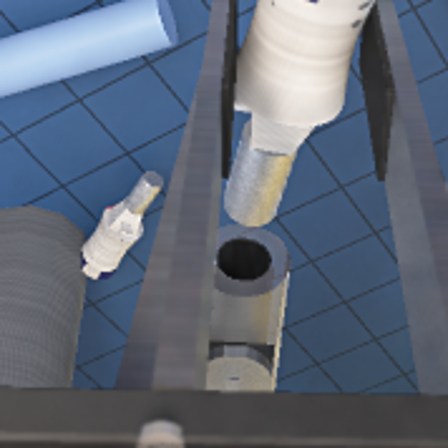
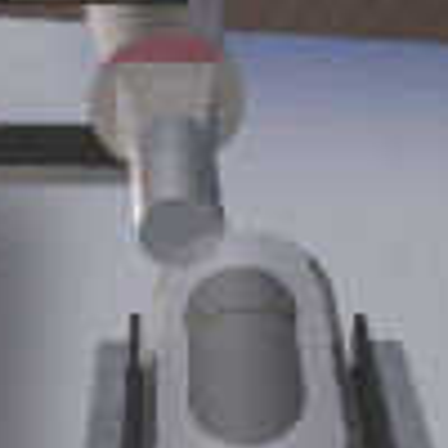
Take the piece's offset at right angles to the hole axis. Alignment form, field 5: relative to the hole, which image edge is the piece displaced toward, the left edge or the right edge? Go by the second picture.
Left edge
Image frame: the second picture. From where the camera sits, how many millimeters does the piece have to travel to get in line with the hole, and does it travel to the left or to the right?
7.6 mm, to the right
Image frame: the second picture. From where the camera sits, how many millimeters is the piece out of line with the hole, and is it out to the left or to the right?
7.6 mm, to the left
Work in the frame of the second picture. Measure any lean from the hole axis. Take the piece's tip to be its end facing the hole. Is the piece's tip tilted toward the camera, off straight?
No.
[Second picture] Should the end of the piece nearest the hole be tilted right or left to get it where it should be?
left
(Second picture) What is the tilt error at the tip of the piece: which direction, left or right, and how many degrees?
Right, 3°
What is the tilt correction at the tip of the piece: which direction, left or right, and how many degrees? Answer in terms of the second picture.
Left, 3°
